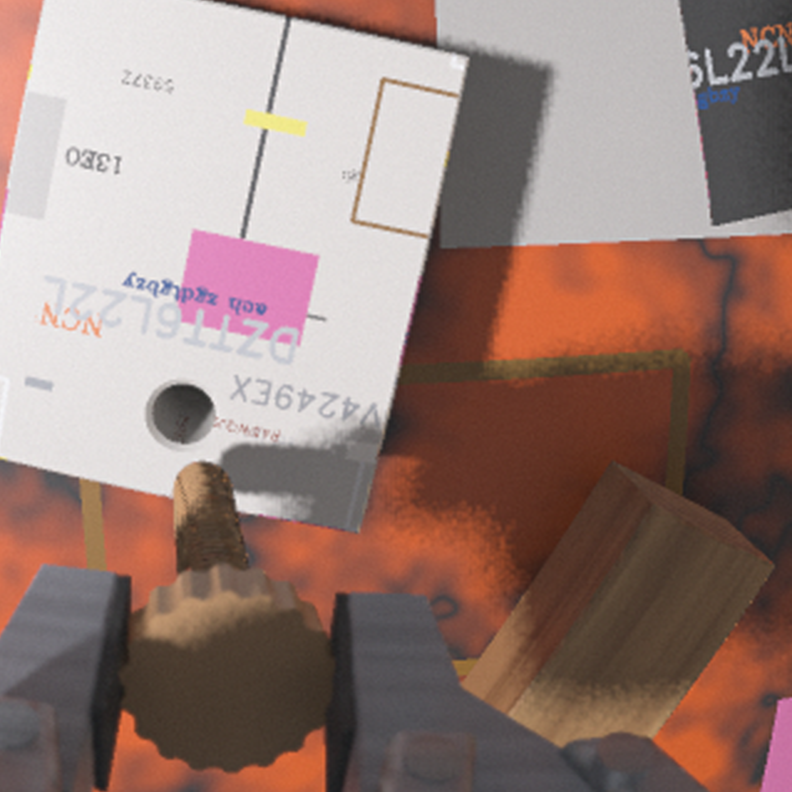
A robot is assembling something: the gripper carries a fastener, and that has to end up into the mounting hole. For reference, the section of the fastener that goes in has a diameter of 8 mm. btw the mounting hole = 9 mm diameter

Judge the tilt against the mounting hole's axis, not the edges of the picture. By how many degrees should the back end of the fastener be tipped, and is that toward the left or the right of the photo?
6°, toward the left.

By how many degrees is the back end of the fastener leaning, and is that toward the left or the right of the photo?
6°, toward the right.

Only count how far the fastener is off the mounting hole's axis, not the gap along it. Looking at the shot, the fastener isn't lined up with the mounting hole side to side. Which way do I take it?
Left

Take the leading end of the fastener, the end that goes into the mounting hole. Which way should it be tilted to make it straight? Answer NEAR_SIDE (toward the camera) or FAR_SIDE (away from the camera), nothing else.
NEAR_SIDE

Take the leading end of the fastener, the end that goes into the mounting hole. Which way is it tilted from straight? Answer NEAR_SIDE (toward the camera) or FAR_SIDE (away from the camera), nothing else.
FAR_SIDE

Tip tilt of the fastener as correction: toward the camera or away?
As correction, the tip should be tilted 2° toward the camera.

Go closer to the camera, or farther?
Closer.

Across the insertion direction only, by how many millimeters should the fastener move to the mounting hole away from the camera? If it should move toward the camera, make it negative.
-6.5 mm

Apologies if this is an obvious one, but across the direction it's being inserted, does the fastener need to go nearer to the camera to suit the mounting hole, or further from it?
nearer
